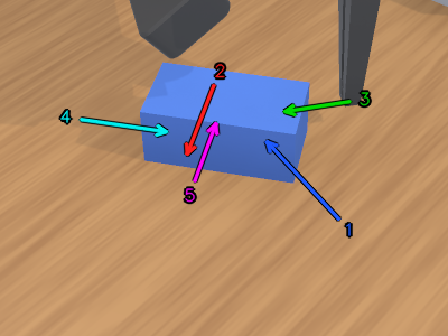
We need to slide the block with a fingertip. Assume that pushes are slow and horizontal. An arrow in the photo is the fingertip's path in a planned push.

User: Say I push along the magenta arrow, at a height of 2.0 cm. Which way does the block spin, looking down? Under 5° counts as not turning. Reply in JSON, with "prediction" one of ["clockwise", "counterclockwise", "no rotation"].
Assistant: {"prediction": "clockwise"}
